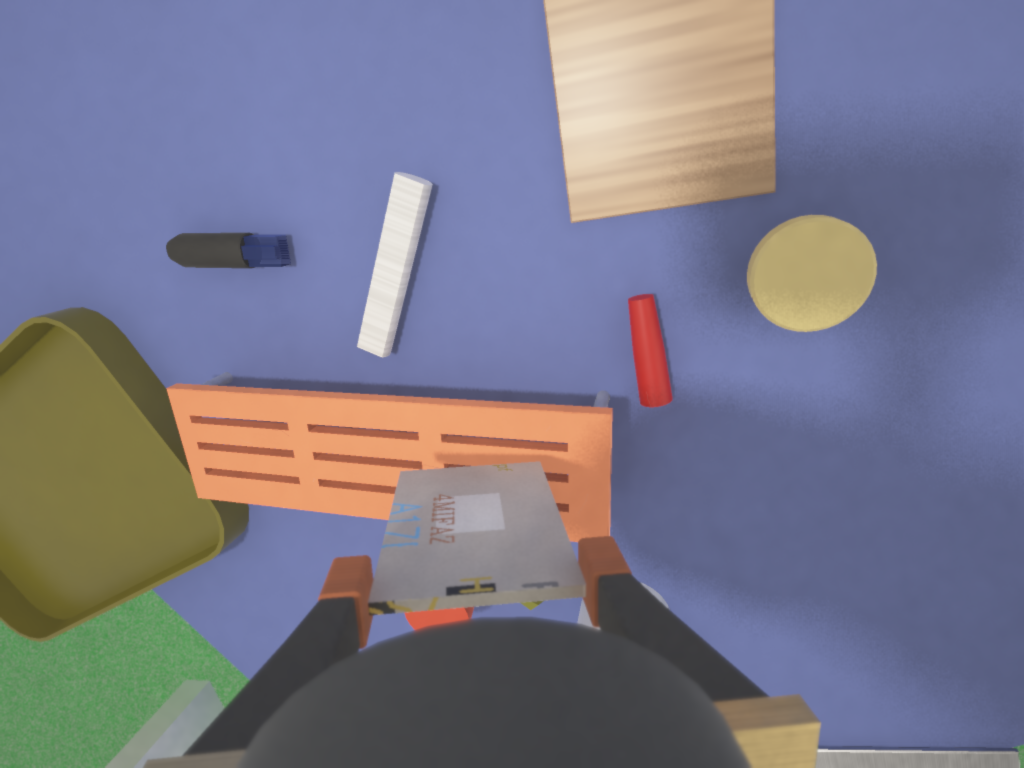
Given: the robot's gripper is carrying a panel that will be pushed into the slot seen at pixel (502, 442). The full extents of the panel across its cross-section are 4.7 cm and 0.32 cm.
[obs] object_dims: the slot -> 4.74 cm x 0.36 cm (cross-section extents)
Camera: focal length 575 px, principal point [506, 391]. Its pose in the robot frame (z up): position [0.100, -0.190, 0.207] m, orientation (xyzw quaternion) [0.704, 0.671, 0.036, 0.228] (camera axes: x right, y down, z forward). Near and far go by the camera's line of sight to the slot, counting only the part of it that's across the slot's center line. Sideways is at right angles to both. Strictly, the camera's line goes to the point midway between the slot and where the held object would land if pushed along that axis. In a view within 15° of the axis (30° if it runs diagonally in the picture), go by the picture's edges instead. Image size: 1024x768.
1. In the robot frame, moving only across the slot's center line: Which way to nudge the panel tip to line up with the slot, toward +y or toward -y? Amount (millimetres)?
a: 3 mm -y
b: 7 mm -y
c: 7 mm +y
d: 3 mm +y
c

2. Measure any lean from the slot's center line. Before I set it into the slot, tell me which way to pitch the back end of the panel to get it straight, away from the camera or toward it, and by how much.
Away from the camera by 16°

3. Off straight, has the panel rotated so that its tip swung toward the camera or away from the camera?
Away from the camera

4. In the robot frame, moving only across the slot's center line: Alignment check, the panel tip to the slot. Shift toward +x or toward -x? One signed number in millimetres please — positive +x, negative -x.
-2

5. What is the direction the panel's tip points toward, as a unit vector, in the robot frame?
[0.10, -0.34, -0.93]

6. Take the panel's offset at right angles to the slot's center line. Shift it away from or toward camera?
Toward

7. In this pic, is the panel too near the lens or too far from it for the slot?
Too far

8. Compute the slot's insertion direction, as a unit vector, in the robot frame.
[0.00, 0.00, -1.00]

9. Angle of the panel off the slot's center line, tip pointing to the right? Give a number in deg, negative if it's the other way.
-13

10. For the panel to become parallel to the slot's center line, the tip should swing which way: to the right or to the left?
right
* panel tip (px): [471, 470]
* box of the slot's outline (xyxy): [440, 433, 568, 452]
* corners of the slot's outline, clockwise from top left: [440, 433], [568, 443], [568, 452], [441, 442]
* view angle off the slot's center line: 31 degrees
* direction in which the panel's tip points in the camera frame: [-0.08, -0.25, 0.96]
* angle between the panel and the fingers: 0 degrees

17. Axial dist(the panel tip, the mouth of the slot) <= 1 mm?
no
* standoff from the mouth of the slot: 17 mm
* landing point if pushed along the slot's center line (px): [485, 447]
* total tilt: 21 degrees
